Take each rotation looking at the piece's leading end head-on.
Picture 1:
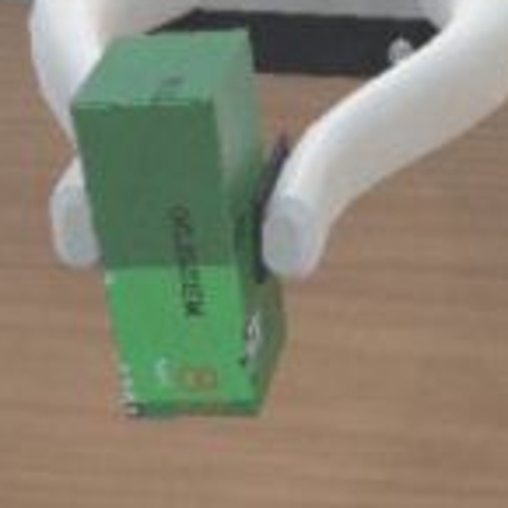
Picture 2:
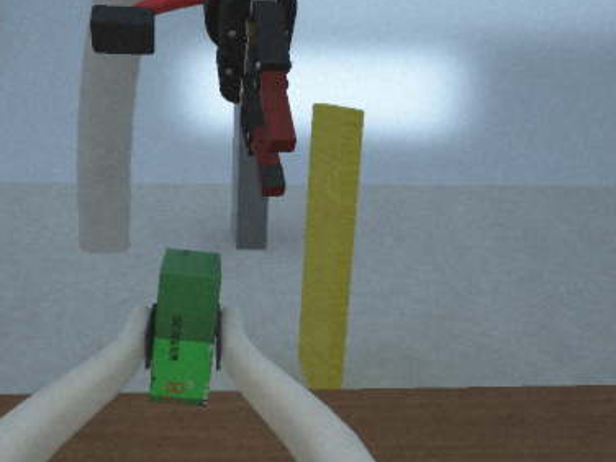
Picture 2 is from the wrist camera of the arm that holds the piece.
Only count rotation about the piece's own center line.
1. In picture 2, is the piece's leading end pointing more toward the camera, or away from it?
away

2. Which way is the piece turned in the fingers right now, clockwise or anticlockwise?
anticlockwise

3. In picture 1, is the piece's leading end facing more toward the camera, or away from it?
toward

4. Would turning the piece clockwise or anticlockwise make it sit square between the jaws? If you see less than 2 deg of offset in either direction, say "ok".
clockwise
